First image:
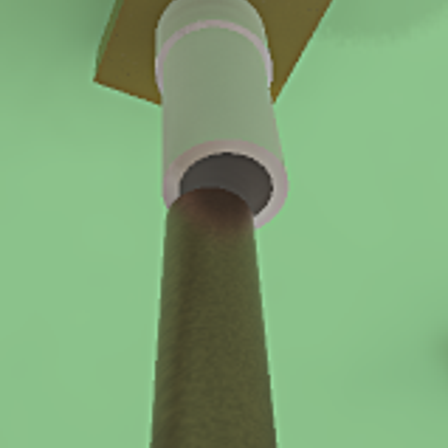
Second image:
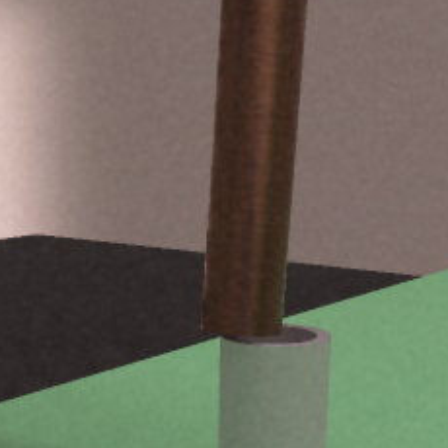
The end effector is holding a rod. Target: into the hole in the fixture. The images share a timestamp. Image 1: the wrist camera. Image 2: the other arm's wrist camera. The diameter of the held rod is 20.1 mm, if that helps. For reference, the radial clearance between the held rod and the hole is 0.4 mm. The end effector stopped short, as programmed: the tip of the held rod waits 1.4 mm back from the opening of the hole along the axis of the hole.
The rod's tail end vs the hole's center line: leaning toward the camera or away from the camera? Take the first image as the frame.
toward
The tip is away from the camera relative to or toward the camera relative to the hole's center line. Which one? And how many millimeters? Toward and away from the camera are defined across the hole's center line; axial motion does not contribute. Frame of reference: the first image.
8.2 mm away
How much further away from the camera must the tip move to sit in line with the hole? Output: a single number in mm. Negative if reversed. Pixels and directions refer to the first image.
-8.2
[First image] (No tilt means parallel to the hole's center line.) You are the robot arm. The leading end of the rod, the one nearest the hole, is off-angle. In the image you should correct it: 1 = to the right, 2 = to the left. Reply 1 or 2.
2
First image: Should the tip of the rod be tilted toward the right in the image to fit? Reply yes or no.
no
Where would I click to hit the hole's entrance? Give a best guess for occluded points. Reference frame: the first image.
(226,190)
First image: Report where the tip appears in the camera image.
(209,223)
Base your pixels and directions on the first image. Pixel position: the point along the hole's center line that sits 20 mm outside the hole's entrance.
(232,253)
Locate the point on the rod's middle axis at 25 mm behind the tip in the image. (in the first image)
(211,297)
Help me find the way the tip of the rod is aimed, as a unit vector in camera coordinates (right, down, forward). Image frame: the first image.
[-0.12, -0.60, 0.79]
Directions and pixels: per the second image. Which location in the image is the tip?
(241,330)
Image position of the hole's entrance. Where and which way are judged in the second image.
(275,334)
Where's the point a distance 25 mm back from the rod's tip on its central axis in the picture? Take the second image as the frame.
(248,228)
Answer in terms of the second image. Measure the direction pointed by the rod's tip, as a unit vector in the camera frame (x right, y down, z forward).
[-0.06, 0.97, 0.23]
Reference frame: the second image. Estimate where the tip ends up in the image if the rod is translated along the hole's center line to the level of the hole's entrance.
(241,336)
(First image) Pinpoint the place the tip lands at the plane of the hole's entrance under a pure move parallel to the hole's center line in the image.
(209,219)
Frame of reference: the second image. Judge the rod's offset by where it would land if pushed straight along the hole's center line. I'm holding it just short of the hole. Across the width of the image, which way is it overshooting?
To the left.
